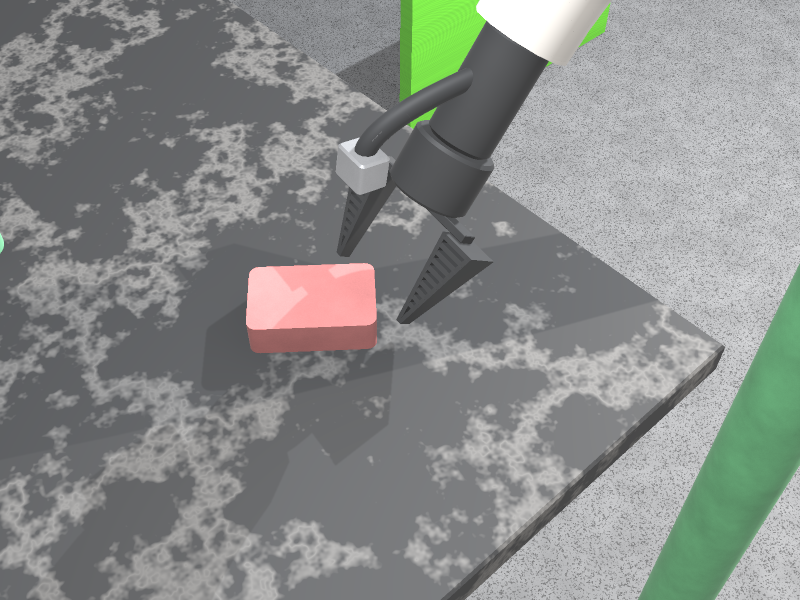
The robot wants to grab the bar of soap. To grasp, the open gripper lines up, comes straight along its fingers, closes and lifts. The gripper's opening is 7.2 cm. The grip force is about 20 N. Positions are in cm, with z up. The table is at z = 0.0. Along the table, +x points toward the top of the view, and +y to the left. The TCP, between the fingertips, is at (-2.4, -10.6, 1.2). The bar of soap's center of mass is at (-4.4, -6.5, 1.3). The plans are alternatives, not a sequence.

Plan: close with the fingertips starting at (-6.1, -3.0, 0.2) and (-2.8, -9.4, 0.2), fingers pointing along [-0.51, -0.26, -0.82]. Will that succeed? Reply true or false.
false

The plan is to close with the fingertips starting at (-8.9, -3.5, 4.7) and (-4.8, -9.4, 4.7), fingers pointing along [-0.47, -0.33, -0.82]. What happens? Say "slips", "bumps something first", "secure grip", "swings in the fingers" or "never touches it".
never touches it

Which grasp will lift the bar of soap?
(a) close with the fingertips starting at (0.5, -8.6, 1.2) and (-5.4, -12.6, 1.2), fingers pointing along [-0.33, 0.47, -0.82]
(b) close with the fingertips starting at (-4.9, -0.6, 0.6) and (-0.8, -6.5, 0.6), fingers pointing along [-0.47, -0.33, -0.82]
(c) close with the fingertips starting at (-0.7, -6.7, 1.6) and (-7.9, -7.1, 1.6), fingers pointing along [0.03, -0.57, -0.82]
(c)

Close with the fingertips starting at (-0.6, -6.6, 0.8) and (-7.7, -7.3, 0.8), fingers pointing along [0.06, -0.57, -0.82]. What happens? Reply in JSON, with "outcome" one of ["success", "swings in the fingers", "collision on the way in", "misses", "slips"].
{"outcome": "success"}

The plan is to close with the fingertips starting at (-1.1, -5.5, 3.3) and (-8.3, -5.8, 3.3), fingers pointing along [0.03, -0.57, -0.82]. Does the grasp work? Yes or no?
No

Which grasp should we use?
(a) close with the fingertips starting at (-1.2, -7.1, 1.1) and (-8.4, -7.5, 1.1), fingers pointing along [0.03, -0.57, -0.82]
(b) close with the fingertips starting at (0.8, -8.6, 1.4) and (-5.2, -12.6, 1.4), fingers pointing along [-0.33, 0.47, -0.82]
(a)

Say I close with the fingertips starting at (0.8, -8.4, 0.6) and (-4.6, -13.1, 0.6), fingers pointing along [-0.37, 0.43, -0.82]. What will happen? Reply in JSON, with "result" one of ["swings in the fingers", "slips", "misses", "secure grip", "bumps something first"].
{"result": "slips"}

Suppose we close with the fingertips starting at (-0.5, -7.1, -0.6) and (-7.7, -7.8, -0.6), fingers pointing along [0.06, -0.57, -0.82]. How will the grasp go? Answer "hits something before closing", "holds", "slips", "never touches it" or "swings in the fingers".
hits something before closing

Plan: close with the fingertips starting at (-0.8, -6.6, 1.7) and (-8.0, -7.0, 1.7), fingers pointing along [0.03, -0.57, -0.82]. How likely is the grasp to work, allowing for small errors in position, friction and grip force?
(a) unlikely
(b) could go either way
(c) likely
c

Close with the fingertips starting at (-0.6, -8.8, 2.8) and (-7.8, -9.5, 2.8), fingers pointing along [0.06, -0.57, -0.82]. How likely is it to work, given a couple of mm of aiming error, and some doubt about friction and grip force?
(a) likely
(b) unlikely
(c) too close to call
c

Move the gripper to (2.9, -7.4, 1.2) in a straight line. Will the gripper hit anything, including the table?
Yes.

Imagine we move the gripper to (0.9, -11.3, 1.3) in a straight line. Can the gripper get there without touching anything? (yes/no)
yes
